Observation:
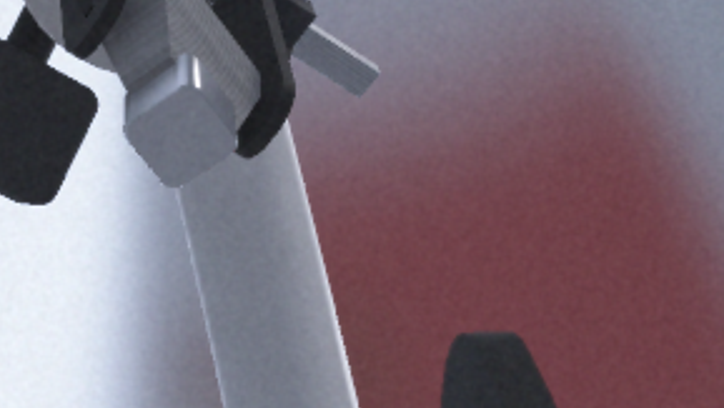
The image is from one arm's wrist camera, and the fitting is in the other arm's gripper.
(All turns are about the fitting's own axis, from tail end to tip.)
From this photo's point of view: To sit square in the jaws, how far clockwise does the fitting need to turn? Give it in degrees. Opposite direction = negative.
-19
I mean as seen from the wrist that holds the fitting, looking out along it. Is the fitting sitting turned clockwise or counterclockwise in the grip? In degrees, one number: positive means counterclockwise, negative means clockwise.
+19
